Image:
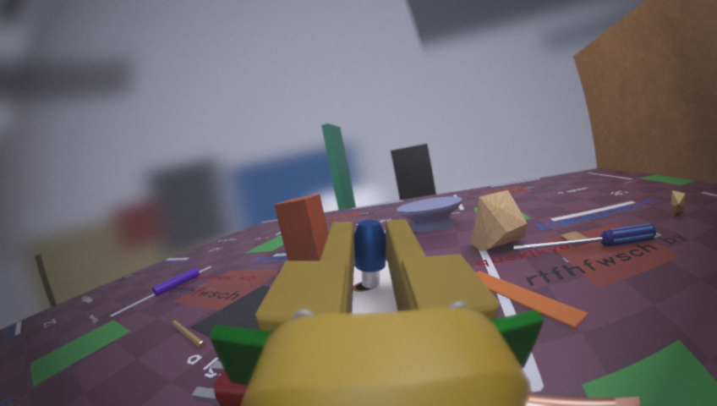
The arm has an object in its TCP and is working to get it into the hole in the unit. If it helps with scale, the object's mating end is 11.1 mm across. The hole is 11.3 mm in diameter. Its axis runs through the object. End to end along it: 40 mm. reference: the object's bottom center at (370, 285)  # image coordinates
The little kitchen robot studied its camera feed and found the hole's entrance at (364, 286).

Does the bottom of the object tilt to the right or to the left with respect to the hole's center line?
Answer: Left
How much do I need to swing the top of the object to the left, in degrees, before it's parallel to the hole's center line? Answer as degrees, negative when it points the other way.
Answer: 8
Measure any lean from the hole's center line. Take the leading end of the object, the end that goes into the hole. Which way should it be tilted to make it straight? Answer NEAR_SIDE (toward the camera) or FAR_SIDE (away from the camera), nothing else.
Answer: NEAR_SIDE
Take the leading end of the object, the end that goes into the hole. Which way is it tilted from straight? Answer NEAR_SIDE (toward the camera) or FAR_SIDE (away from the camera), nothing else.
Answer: FAR_SIDE
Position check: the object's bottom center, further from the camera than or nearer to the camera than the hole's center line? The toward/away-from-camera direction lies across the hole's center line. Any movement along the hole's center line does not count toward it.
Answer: Nearer
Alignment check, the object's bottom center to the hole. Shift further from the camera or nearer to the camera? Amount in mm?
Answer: 3.0 mm further
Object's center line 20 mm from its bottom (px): (370, 255)
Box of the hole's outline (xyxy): [355, 282, 373, 290]
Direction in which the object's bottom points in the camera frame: [0.04, 0.97, 0.23]
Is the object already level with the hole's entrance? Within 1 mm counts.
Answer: Yes
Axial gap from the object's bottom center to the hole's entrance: 0.9 mm
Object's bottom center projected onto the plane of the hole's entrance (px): (371, 286)
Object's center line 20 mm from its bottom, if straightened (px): (364, 255)
